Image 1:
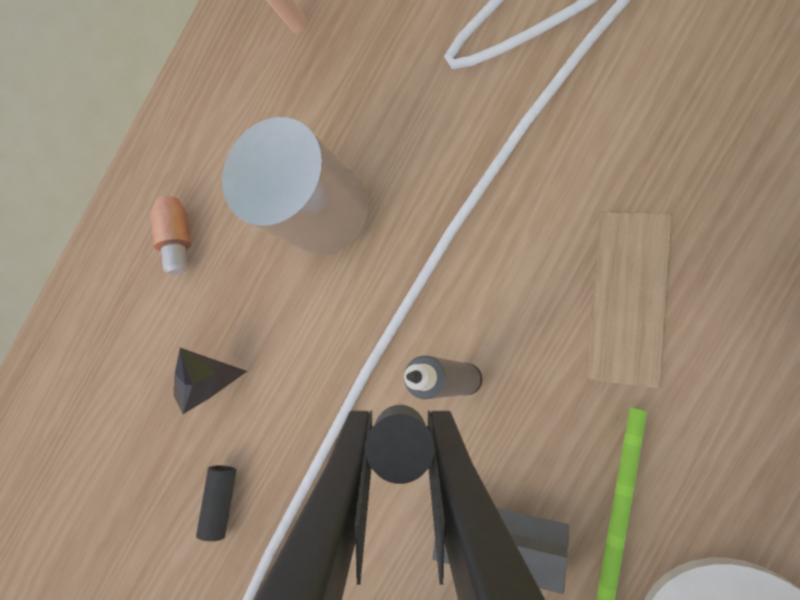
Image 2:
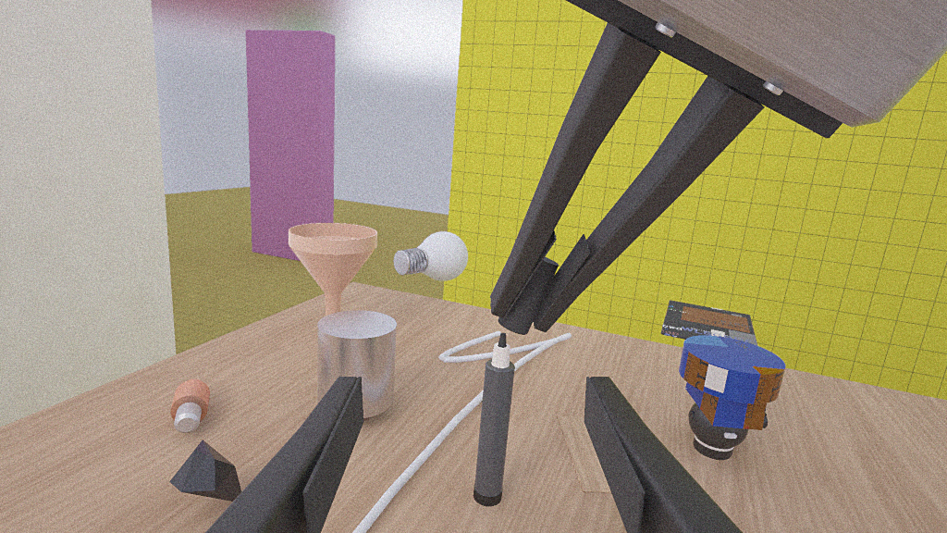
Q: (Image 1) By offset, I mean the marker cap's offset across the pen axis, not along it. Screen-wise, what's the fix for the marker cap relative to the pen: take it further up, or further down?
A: Take it further up on the screen.

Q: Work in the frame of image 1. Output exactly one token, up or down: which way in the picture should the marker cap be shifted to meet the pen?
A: up

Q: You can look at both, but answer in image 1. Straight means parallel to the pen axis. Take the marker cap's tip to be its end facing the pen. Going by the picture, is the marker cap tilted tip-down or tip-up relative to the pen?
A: tip-up

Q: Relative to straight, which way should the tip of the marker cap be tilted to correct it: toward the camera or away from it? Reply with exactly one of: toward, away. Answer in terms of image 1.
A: toward

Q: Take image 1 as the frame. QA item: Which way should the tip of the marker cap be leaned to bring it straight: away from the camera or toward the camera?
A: The tip should be leaned 18° toward the camera.

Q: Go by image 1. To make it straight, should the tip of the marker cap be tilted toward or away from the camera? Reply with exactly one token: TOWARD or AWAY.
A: TOWARD
